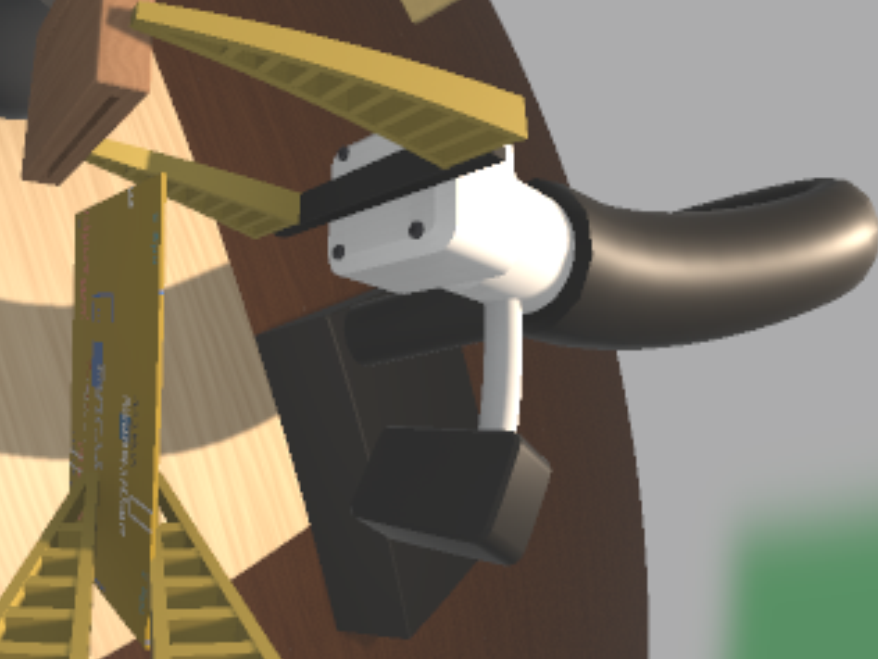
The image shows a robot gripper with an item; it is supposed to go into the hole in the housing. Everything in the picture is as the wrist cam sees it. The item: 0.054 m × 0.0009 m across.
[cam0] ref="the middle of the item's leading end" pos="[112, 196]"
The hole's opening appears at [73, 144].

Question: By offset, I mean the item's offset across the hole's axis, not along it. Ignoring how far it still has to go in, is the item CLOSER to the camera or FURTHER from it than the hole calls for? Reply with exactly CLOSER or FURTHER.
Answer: CLOSER
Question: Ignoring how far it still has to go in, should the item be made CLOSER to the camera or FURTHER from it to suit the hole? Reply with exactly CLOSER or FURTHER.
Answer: FURTHER
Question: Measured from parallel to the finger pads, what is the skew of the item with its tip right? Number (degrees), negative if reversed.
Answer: 1.6
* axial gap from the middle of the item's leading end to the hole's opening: 15.9 mm
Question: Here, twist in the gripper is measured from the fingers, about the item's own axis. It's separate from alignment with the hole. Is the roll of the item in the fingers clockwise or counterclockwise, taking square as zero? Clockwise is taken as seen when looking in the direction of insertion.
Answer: clockwise
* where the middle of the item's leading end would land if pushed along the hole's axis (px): [117, 126]
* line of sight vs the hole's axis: 67.9 deg
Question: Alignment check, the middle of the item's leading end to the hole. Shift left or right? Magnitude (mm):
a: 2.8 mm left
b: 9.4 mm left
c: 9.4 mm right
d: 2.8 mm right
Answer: b
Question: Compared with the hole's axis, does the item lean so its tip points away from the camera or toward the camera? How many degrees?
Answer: toward, 7.7 deg
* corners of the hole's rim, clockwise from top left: [109, 96], [118, 98], [48, 178], [41, 177]
